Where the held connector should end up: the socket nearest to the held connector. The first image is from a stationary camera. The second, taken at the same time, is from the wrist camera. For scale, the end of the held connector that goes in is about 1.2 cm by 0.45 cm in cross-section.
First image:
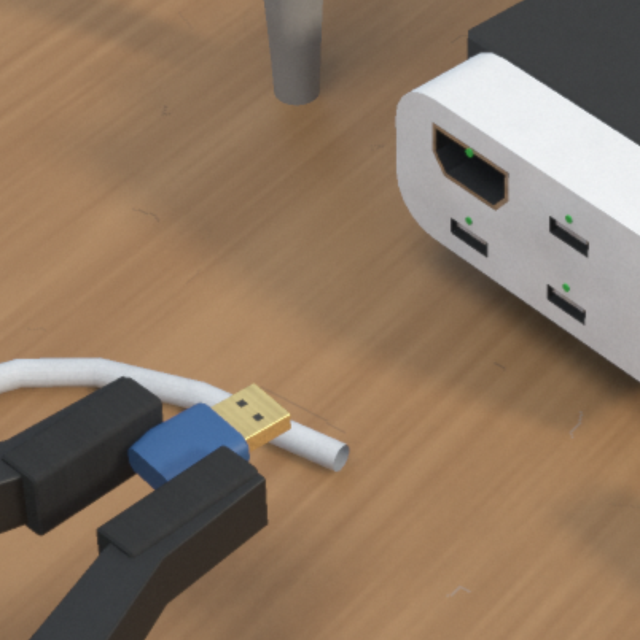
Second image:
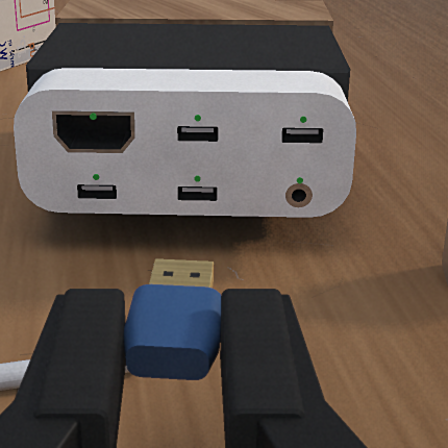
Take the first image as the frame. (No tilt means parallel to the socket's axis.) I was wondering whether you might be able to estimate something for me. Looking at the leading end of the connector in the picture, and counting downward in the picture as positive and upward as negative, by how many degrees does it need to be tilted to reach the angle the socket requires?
-2°
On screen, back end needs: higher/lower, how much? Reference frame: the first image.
Lower, 2°
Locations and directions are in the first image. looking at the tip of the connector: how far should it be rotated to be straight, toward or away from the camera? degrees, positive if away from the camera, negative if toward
+2°
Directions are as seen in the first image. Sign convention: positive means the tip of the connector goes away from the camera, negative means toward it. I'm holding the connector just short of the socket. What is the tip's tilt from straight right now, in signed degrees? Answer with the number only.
-2
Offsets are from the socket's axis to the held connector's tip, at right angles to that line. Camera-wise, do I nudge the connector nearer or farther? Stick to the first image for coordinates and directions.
farther
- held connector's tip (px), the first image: (273, 405)
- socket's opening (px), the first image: (568, 236)
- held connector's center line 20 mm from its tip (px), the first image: (192, 450)
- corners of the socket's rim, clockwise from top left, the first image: (549, 215), (589, 242), (588, 258), (548, 231)
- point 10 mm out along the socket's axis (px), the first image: (536, 257)
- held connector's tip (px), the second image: (184, 269)
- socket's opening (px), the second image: (197, 133)
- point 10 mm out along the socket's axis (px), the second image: (196, 146)
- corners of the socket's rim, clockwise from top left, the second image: (177, 126), (218, 126), (217, 141), (177, 140)
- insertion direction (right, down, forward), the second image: [0.04, -0.38, 0.92]
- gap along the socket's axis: 84.4 mm
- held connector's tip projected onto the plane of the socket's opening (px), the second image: (197, 122)
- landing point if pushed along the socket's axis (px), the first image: (568, 223)
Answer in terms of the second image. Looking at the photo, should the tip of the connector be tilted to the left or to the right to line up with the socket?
To the left.
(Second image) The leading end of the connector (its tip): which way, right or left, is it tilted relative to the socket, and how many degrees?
Right, 3°
